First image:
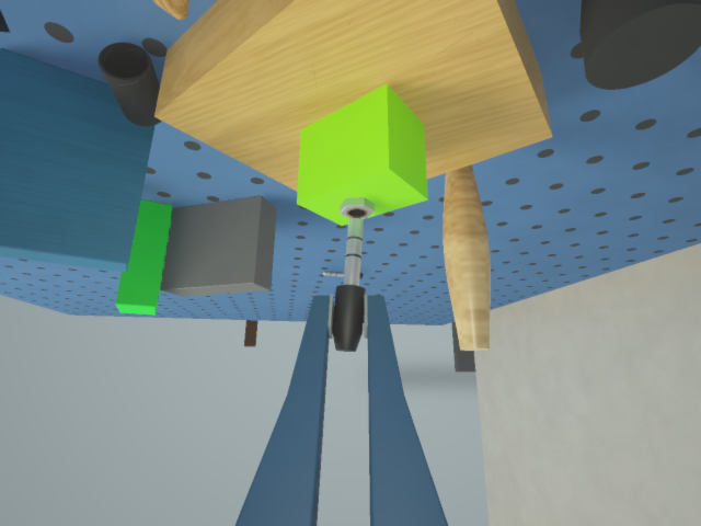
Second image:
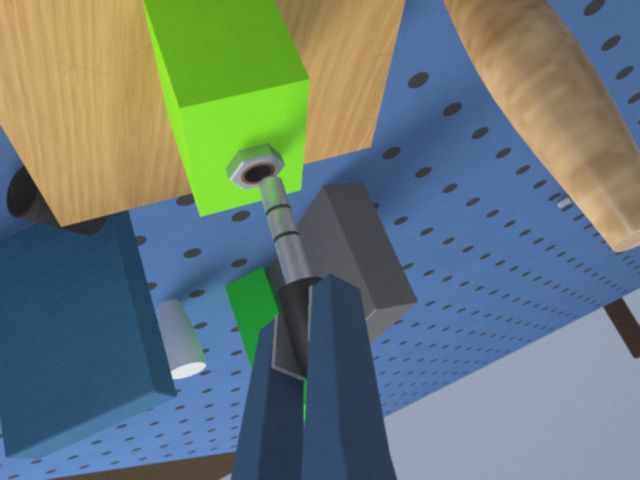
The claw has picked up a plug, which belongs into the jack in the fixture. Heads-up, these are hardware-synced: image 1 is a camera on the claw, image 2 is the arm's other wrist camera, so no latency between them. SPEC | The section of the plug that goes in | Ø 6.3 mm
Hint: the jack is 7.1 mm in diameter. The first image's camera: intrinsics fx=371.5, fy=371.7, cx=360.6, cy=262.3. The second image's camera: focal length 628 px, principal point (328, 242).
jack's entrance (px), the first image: (356, 212)
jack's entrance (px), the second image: (258, 173)
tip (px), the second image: (269, 180)
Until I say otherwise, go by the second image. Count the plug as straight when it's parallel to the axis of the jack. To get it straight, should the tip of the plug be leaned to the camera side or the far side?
Lean it 1.6° to the far side.
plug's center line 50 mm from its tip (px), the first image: (346, 340)
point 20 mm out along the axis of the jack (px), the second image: (283, 241)
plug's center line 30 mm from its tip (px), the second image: (301, 287)
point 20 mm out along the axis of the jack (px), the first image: (356, 259)
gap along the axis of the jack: 1.4 mm
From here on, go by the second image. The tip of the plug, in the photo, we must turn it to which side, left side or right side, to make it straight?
left
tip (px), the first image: (356, 219)
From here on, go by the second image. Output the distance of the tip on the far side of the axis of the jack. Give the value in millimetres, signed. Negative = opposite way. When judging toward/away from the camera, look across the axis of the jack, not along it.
2.5
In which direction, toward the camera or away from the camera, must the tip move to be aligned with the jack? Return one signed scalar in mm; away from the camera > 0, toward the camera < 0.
-2.5
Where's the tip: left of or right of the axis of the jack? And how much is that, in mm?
right, 2.0 mm
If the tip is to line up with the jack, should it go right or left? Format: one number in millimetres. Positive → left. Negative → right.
2.0
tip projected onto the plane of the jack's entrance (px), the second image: (267, 175)
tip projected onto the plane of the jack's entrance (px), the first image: (356, 216)
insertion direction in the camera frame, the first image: [0.00, -0.96, 0.29]
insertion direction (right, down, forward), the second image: [-0.35, -0.84, 0.41]
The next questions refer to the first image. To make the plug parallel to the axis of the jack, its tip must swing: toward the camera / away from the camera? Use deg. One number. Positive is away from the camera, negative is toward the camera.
-1.4
